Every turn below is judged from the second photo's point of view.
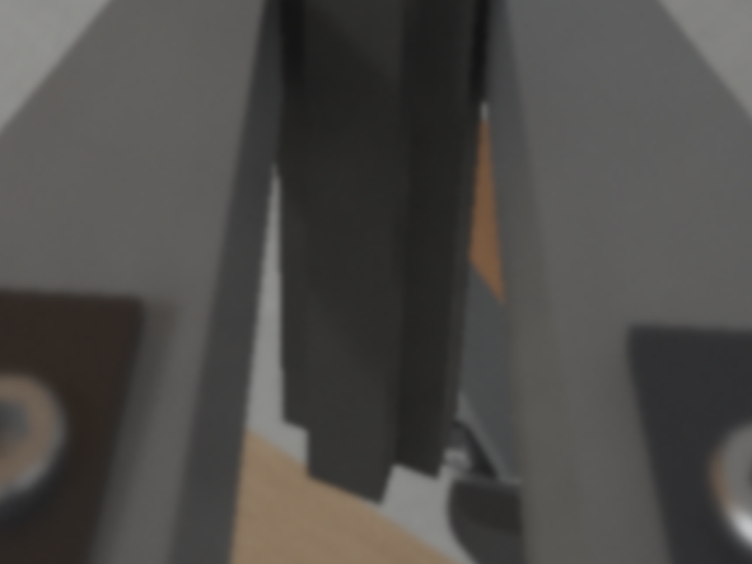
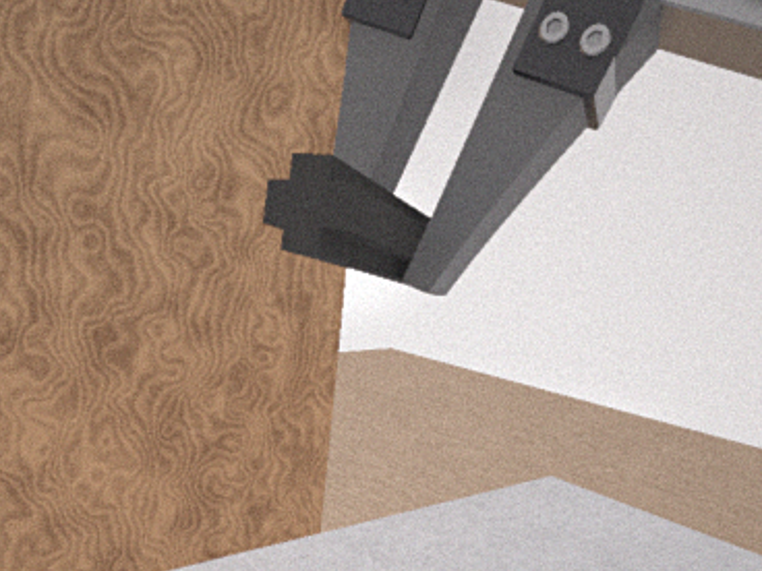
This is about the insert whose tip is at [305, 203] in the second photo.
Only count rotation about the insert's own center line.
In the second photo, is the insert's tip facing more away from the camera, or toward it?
Toward
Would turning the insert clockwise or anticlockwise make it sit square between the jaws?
Clockwise
